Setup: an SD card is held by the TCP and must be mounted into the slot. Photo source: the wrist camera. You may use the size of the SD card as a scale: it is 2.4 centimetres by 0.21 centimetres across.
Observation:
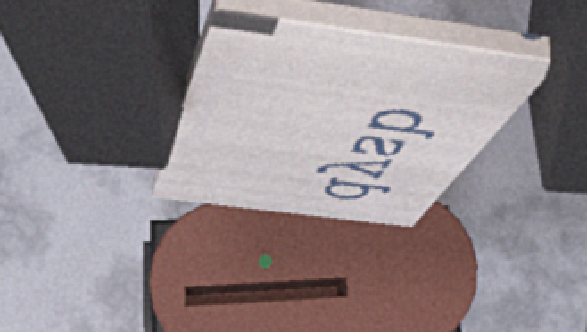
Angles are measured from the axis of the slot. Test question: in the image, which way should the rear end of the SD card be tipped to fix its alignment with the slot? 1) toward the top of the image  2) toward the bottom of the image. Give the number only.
2
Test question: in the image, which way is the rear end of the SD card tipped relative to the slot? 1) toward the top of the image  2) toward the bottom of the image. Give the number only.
1
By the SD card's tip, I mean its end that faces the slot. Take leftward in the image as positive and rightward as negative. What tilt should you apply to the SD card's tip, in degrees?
-9°
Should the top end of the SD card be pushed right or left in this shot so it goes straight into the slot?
Left.
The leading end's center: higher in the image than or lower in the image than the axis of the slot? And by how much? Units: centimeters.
lower, 0.02 cm
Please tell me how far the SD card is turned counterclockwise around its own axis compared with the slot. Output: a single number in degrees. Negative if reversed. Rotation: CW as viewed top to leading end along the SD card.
-7
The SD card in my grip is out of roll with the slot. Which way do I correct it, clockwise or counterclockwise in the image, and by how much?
Counterclockwise, by 7°.
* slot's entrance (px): (266, 291)
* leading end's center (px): (284, 202)
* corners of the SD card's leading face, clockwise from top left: (153, 175), (410, 205), (411, 227), (150, 197)
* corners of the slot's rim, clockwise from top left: (185, 286), (346, 277), (347, 296), (185, 305)
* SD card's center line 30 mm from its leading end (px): (384, 38)
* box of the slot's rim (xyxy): [185, 277, 347, 305]
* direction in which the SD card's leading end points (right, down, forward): [-0.26, 0.52, 0.81]
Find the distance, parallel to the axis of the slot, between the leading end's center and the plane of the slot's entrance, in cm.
Unclear from nearly end-on: about 6.30 to 8.10 cm. A look from the side would help.
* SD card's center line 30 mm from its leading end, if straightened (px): (318, 117)
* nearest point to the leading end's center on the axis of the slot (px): (314, 199)
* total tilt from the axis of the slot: 15°
